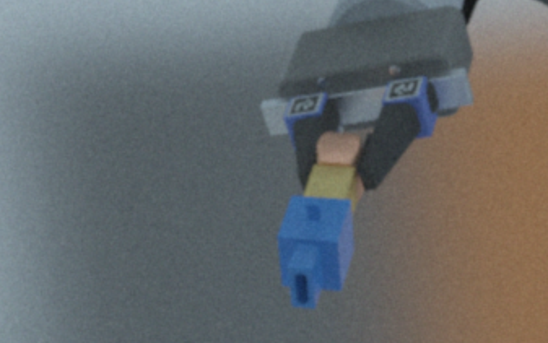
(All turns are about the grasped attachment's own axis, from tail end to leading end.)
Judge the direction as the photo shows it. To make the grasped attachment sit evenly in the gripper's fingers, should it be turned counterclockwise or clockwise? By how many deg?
counterclockwise, 14 degrees

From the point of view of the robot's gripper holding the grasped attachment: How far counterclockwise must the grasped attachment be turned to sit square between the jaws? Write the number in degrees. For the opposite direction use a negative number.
-14

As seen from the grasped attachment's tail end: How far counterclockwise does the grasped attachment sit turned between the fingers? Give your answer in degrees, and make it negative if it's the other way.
14
